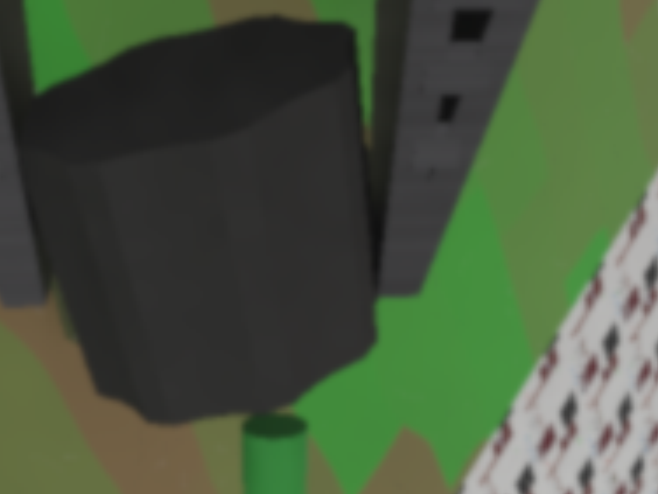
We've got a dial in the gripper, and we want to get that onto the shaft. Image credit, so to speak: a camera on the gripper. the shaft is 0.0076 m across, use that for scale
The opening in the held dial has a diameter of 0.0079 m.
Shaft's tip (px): (274,425)
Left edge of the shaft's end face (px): (240,426)
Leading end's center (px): (235,341)
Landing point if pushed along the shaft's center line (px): (238,420)
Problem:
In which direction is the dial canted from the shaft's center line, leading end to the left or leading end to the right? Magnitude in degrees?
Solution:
Right, 10 degrees
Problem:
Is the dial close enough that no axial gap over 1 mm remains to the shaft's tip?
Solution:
No
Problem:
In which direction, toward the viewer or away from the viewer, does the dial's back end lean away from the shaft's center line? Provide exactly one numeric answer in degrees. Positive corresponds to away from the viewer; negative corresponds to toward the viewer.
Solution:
-9
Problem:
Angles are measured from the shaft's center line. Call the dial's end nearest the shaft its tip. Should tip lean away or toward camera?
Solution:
toward
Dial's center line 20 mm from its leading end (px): (190,129)
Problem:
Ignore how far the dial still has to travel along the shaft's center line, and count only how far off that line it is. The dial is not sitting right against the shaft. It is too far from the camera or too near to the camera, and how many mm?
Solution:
Too far from the camera, by 1.7 mm.
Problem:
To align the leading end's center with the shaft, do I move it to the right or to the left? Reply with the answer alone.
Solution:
Right
